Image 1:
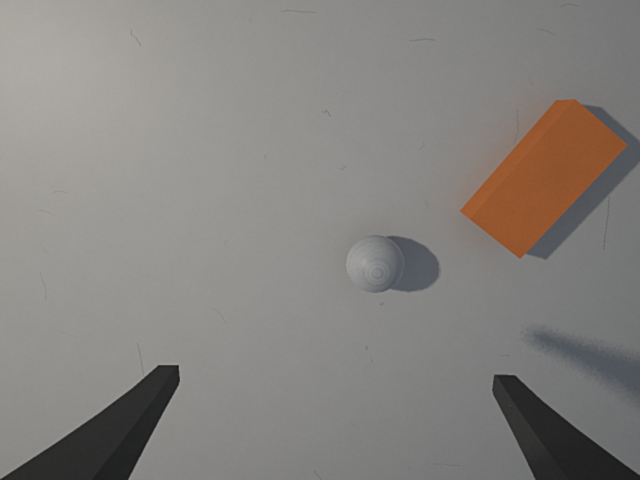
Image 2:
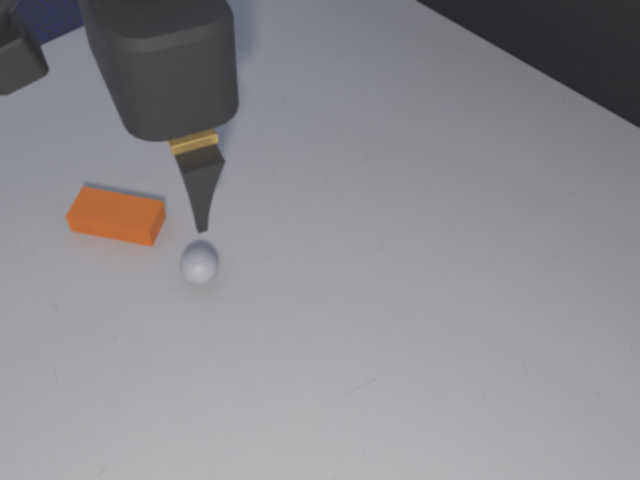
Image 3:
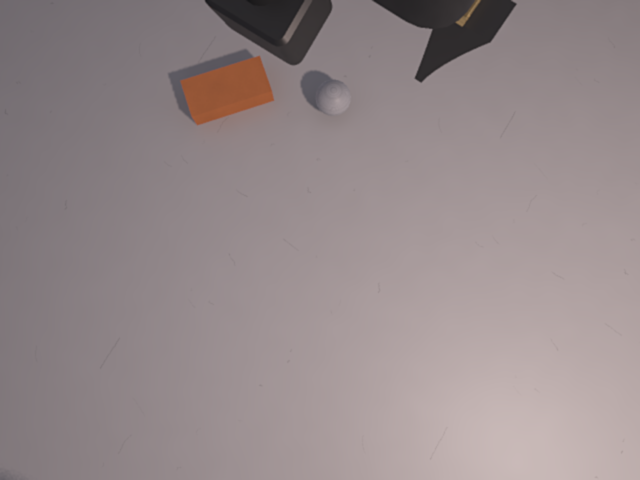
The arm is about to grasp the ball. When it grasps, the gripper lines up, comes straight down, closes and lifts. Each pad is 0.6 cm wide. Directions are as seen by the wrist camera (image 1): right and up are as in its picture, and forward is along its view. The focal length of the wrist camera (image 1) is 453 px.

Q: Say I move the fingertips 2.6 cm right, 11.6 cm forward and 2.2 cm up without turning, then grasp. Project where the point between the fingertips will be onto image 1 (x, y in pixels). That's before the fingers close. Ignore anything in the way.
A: (376, 267)

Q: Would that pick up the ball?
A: Yes.
